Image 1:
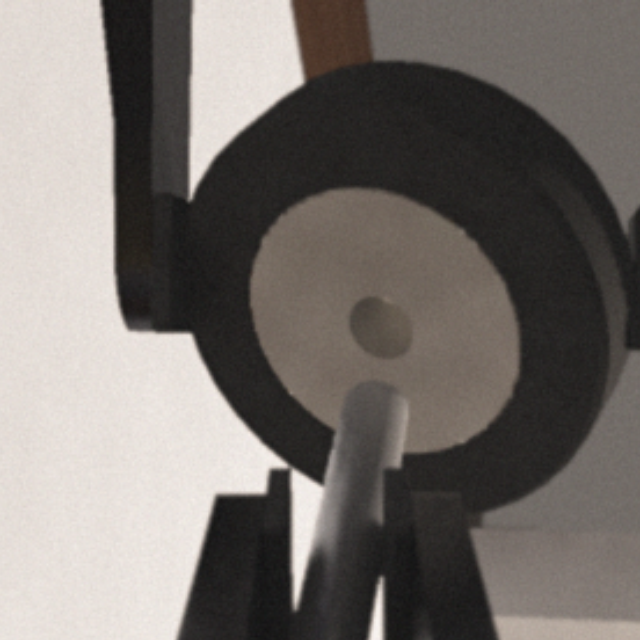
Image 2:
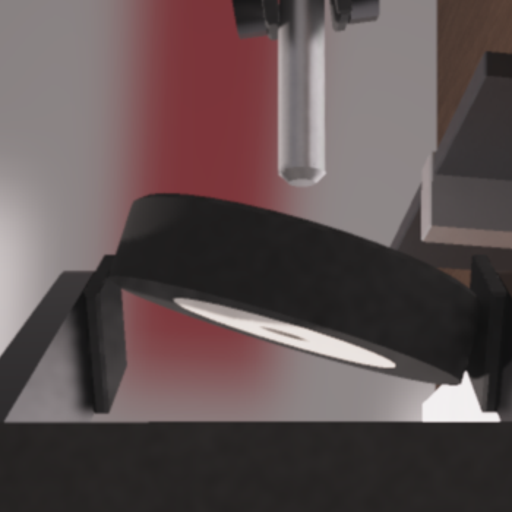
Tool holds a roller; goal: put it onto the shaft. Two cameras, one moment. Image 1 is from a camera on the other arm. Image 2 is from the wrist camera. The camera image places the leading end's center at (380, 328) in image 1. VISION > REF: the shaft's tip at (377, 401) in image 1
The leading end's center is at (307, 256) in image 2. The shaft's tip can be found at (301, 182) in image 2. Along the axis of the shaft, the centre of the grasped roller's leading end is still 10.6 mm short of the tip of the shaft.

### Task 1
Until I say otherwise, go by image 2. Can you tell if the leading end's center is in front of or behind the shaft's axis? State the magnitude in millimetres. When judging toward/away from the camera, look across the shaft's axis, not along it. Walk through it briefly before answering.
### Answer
Image 2: leading end at (307, 256), shaft at (301, 182)
Image 1: leading end at (380, 328), shaft at (377, 401)
Let g be the gap along the axis, d the offset away from image 2's camera, and s the offset to the right in image 2
s ≈ 0.8 mm
In image 2 it looks 9.7 mm out along the axis: 0.96 g + 0.26 d = 9.7
In image 1 it looks 7.4 mm out along the axis: 0.55 g - 0.82 d - 0.15 s = 7.4
Solving: g = 10.7 mm, d = -2.0 mm
Answer: 2.0 mm in front

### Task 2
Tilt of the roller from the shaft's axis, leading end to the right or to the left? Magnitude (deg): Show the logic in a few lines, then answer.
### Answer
Leading end at (307, 256)
10 mm back along its center line: (286, 328)
If it were straight, that would be at (307, 331)
The difference has a component of 21.6 px to the left
At about 7.58 px/mm, that's 21.6 / 7.58 = 2.8 mm
Its back end leans asin(2.8 / 10) = 16° that way, so its leading end points to the right
Answer: 16° right

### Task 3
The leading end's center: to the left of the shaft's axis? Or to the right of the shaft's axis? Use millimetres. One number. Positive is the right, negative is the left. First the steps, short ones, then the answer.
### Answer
Leading end at (307, 256), shaft at (301, 182)
Gap along the axis ≈ 10.6 mm
Pushed straight on, it lands at (307, 179)
Its miss has a component of 5.6 px to the right
Scale that way ≈ 7.36 px/mm
Offset = 5.6 / 7.36 = 0.8 mm
Answer: 0.8

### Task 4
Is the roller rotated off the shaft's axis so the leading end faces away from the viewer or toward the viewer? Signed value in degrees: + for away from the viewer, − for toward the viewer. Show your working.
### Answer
If it were straight, the roller would be seen about 79° from end-on
It's seen about 80° from end-on
Its back end leans 80 - 79 = 1° away from the viewer, so its leading end points toward the viewer
Answer: -1
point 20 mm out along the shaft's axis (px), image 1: (397, 300)
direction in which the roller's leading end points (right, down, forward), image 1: [-0.39, 0.58, -0.72]
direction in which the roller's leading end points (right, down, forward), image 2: [0.28, -0.95, 0.12]
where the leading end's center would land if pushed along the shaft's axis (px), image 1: (369, 383)

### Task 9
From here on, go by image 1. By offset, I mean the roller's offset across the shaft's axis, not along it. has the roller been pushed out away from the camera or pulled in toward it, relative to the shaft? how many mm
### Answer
pulled in toward the camera, 1.8 mm

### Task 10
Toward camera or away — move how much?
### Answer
1.8 mm away from the camera.

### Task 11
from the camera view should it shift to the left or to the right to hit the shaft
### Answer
to the right

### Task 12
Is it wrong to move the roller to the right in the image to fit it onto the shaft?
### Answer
No
